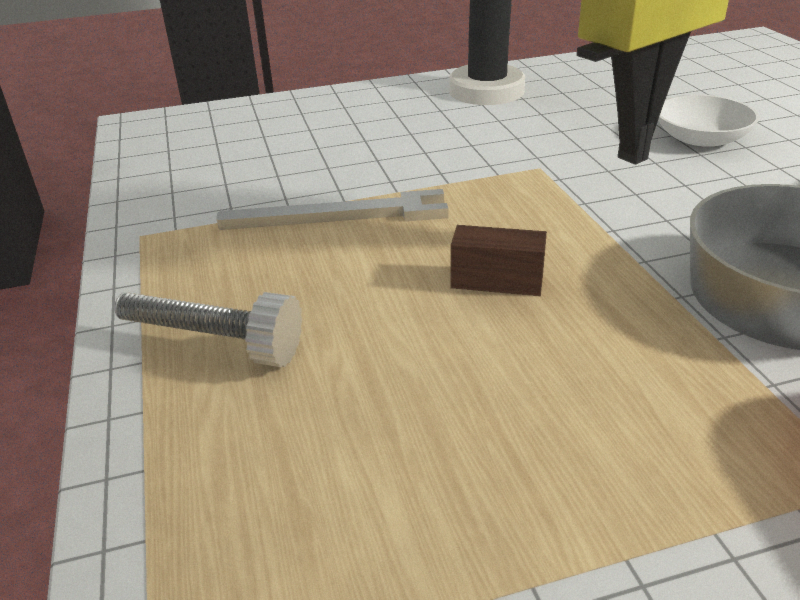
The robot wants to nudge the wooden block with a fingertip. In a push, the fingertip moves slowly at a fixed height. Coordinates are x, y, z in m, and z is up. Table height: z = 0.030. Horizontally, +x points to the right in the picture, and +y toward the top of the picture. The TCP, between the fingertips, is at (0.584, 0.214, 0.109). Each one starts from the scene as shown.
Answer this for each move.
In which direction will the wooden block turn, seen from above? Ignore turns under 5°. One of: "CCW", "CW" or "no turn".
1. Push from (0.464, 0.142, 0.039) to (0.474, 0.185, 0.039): CW
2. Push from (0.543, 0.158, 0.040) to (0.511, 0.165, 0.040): no turn
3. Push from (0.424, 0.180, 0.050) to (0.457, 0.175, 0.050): no turn
